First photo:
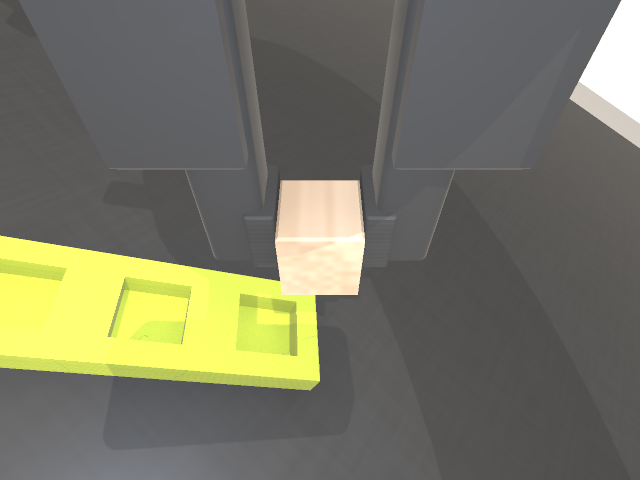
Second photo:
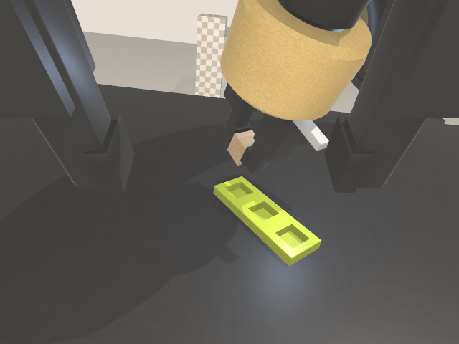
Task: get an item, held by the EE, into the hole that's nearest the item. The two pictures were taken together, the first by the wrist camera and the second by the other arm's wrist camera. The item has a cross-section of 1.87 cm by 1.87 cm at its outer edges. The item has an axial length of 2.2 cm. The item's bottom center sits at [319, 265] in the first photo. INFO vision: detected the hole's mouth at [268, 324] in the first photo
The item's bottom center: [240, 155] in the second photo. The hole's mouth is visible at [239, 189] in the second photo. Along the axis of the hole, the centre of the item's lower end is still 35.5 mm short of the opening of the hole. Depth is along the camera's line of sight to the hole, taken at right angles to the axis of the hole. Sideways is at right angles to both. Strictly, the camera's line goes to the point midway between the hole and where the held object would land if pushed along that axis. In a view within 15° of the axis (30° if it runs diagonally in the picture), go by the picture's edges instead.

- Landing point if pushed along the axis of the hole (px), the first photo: [279, 325]
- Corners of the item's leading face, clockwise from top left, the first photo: [288, 239], [351, 239], [355, 293], [284, 293]
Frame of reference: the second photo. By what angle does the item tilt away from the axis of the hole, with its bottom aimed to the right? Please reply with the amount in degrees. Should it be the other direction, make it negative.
-14
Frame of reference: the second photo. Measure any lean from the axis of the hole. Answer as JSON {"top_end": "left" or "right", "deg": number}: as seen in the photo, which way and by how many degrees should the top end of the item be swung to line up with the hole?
{"top_end": "left", "deg": 14}
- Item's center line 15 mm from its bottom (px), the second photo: [246, 144]
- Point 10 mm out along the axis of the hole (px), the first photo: [277, 309]
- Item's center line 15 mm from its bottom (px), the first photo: [319, 227]
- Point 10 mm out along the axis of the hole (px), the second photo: [240, 181]
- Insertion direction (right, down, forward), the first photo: [-0.37, 0.60, 0.71]
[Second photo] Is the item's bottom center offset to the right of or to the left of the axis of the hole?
Left
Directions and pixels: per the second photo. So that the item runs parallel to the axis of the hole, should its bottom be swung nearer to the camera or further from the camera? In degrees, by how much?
17° nearer
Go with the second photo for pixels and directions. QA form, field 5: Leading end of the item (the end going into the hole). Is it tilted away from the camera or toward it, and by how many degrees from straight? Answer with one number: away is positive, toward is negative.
17°
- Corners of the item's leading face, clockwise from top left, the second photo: [228, 150], [243, 146], [253, 161], [237, 165]
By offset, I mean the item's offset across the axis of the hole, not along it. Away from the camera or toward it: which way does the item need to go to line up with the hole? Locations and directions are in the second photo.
toward
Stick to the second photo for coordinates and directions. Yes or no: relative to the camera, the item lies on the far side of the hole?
Yes
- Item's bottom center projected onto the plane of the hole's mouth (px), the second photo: [236, 187]
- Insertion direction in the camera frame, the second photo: [-0.09, 0.83, 0.55]
